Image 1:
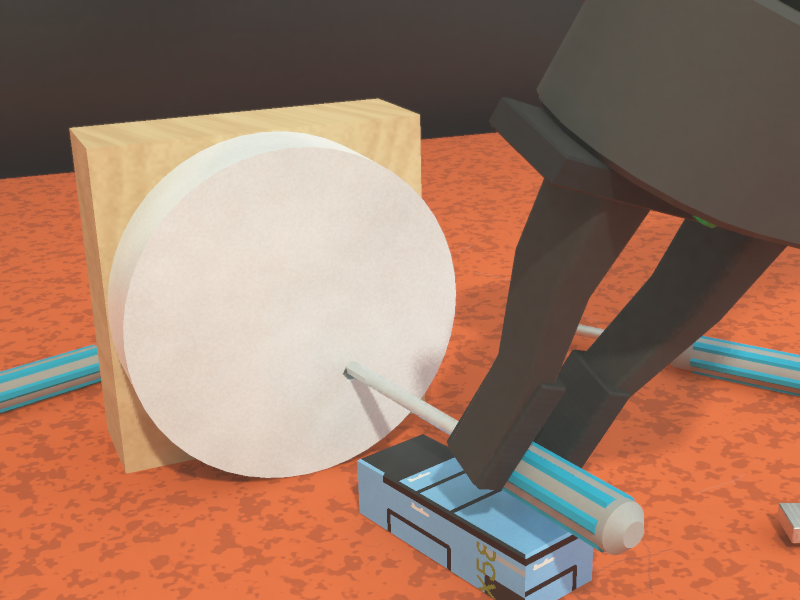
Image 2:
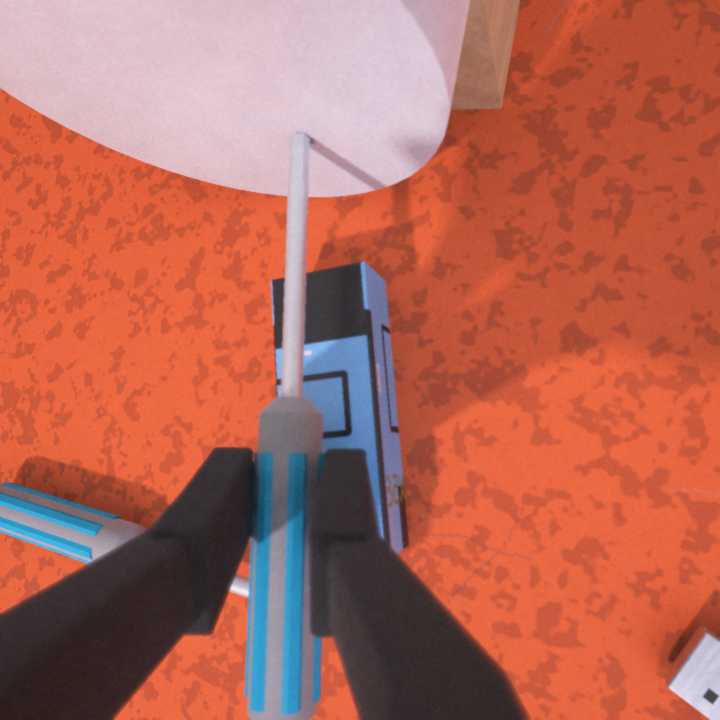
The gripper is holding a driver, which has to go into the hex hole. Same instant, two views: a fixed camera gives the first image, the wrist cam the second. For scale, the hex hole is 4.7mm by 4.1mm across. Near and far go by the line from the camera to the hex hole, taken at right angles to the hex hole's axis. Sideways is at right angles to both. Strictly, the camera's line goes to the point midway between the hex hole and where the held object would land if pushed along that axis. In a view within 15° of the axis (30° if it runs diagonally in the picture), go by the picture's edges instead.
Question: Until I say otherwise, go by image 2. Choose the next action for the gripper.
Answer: Tilt the driver's back end 9° to the left and 6° away from the viewer, pivoting on its tip. Twist it 19° anticlockwise, as seen from its back end. Shift the driver 0.9 mm to the right and 1.6 mm away from the viewer. Then guide it straight in.
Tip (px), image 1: (351, 367)
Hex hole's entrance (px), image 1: (351, 372)
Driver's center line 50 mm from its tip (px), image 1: (459, 431)
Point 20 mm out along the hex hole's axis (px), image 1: (378, 400)
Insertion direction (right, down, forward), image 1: [-0.40, -0.31, 0.87]
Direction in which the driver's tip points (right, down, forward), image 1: [-0.56, -0.27, 0.78]
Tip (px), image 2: (299, 137)
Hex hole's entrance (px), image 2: (304, 140)
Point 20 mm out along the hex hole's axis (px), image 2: (284, 234)
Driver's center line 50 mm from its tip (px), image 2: (292, 385)
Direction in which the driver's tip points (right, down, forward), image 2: [0.01, -0.99, 0.15]
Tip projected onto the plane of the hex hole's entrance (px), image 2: (300, 135)
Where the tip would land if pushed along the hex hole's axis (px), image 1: (351, 366)
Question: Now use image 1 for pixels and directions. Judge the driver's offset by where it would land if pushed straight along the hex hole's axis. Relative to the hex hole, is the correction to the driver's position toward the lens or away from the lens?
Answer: Away from the lens
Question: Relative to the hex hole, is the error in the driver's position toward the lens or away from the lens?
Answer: Toward the lens
